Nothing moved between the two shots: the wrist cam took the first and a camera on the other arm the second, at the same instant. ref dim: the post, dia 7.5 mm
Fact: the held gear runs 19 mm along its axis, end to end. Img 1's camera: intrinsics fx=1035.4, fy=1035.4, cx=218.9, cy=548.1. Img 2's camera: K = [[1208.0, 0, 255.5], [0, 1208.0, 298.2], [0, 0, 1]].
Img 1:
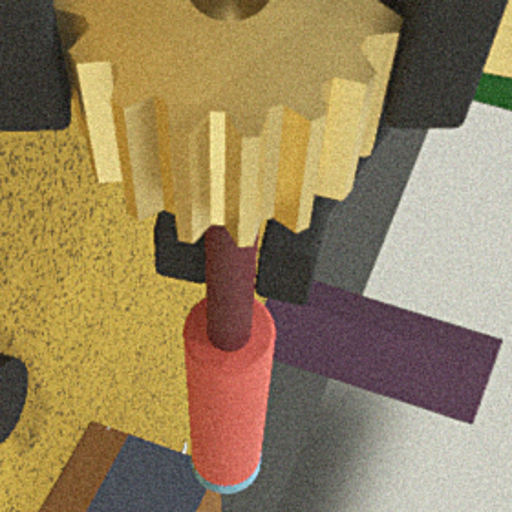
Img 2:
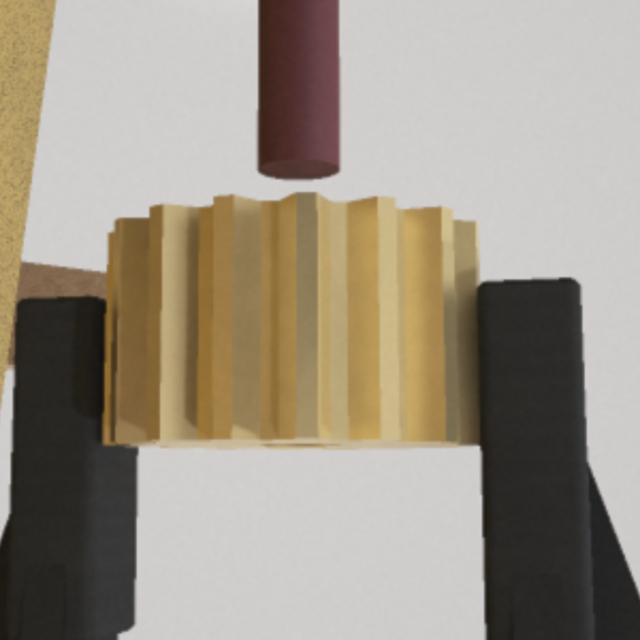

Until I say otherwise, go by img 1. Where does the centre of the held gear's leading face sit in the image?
(227, 113)

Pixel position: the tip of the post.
(234, 133)

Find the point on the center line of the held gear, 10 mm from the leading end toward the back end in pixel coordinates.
(228, 50)

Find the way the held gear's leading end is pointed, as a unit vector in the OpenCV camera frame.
[0.00, 0.24, 0.97]

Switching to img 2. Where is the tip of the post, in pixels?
(299, 170)

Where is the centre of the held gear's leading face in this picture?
(293, 235)

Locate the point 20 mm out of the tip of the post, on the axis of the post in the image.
(299, 392)

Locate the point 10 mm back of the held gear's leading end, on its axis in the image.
(293, 345)

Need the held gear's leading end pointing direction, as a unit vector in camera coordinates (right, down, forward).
[0.00, -0.99, 0.15]

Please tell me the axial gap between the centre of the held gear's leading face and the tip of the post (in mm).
5.6

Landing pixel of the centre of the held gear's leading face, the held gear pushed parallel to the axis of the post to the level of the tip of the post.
(293, 175)

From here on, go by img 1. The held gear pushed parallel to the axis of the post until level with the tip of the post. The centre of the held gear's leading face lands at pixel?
(227, 144)

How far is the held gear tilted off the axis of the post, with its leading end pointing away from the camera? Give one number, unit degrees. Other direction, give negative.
0

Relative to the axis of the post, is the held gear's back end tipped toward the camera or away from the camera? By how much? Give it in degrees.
0°

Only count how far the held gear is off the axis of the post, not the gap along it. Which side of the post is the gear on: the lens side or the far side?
the lens side

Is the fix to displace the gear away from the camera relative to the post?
Yes

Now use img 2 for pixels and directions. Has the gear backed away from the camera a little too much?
Yes

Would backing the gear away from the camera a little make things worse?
Yes
